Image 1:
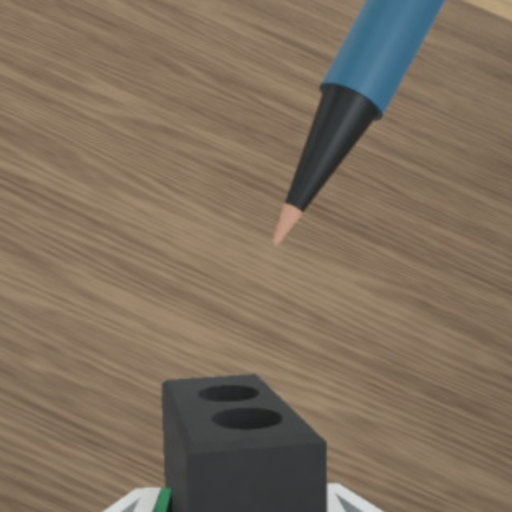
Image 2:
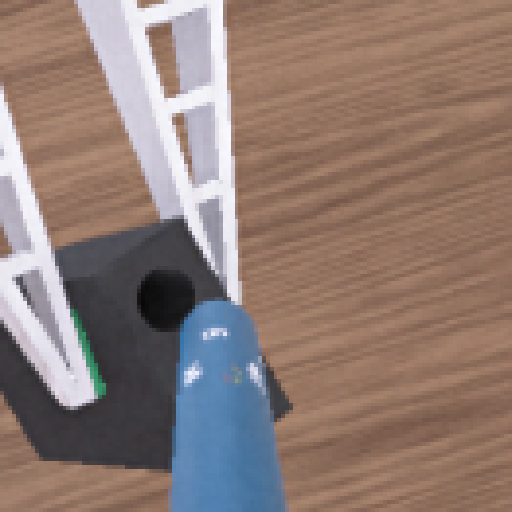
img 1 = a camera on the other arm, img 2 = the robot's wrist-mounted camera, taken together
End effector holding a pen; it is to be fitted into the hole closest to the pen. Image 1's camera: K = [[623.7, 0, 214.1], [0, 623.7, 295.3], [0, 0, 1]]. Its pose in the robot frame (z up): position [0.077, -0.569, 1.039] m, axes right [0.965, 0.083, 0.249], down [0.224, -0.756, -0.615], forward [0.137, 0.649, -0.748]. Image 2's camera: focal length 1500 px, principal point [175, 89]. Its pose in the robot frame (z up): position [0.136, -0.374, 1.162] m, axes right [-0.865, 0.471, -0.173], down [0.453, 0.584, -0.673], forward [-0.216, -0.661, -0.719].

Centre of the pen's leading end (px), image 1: [274, 243]
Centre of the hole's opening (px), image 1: [247, 418]
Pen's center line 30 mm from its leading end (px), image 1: [370, 65]
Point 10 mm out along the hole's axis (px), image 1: [245, 354]
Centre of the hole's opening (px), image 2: [166, 299]
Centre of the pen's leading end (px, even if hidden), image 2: [216, 303]
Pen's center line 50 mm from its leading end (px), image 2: [221, 385]
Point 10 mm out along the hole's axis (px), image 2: [192, 295]
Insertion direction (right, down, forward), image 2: [-0.43, 0.19, 0.88]
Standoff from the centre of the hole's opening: 27 mm
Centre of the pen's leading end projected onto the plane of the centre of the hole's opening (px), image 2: [144, 313]
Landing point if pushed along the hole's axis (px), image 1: [277, 416]

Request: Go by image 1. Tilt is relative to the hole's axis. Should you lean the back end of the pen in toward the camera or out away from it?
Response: toward

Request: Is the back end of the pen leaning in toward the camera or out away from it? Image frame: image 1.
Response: away

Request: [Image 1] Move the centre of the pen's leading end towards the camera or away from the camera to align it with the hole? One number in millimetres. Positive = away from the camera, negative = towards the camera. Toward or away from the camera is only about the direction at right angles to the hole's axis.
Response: -1

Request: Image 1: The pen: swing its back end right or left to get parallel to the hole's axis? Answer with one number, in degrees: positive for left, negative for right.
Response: 29

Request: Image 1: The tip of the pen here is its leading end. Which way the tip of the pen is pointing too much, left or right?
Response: It points too much to the left.

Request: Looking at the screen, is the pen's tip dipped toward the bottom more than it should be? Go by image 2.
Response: No
